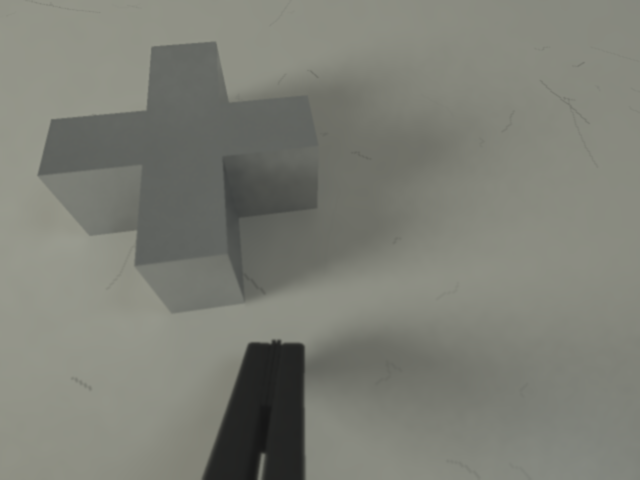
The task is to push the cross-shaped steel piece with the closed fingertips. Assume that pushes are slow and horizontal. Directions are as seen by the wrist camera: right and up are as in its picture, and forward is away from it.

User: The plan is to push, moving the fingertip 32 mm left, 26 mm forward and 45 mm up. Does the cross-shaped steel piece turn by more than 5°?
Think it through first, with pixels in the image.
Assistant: The push goes from (277, 360) to (191, 207).
In the image, it goes mostly up.
The center of mass is at (195, 167). Projected to the push's height, it's at (201, 183).
The push's line passes left of the center of mass.
Pushing up, left of the center of mass, turns it clockwise.
Answer: Yes.

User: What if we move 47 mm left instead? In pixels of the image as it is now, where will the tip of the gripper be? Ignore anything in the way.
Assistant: (108, 360)

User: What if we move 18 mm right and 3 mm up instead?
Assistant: (343, 350)
